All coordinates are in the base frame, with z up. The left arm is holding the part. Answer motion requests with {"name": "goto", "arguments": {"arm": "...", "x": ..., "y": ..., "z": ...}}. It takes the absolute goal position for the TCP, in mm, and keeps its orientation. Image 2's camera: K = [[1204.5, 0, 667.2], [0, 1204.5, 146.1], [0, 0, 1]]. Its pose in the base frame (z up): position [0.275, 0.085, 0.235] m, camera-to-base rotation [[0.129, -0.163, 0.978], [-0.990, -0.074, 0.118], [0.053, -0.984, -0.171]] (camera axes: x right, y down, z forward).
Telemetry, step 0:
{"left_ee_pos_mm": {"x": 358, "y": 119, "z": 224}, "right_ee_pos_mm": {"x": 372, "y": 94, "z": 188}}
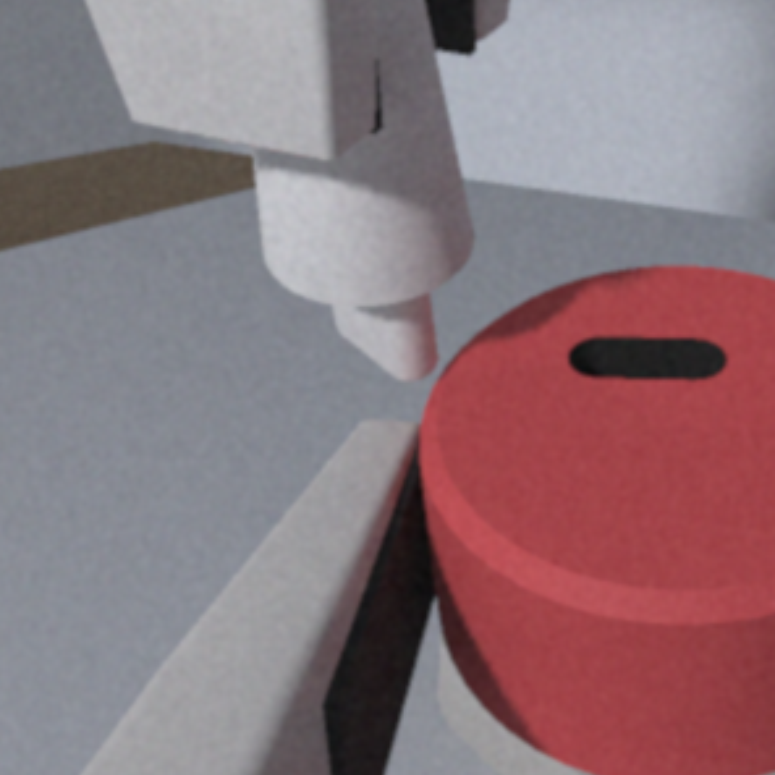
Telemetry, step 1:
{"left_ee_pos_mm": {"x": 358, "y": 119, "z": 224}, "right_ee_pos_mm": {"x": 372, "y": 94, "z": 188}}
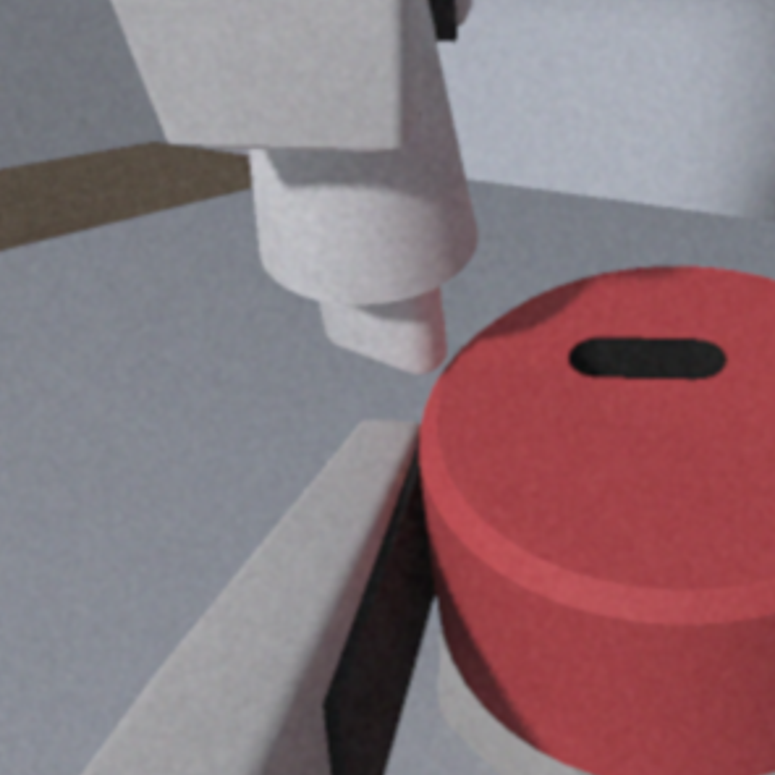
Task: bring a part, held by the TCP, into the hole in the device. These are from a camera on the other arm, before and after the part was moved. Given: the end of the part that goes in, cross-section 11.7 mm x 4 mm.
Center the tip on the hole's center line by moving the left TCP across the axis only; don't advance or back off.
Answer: {"name": "goto", "arguments": {"arm": "left", "x": 360, "y": 97, "z": 225}}
